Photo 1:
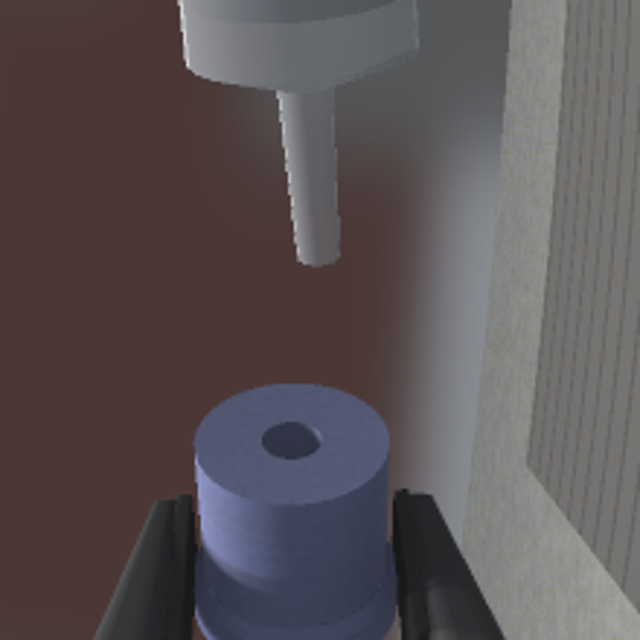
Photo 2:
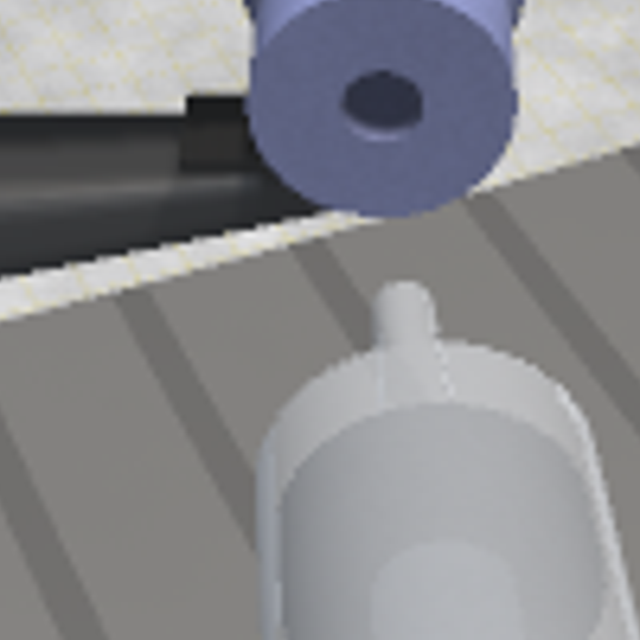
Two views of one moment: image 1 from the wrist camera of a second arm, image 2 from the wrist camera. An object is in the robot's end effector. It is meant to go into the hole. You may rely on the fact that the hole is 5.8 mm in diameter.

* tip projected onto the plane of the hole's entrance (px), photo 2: (402, 139)
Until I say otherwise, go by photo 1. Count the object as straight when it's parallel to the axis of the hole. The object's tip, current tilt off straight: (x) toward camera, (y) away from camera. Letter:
x
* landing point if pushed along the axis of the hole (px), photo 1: (320, 431)
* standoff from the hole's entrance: 19.9 mm
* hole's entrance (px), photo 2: (382, 106)
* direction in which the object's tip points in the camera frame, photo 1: [0.08, 0.97, 0.25]
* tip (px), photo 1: (318, 256)
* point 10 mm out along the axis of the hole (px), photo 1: (289, 356)
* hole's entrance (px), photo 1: (291, 440)
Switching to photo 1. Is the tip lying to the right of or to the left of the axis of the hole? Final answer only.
right
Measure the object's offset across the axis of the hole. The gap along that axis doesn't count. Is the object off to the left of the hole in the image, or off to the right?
It's off to the right.
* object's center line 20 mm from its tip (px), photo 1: (301, 39)
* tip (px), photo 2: (402, 306)
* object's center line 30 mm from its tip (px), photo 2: (443, 601)
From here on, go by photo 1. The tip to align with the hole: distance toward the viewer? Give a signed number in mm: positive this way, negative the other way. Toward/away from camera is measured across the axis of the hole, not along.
1.3
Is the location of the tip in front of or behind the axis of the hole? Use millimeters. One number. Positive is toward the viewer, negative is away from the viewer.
-1.3
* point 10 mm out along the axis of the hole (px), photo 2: (381, 185)
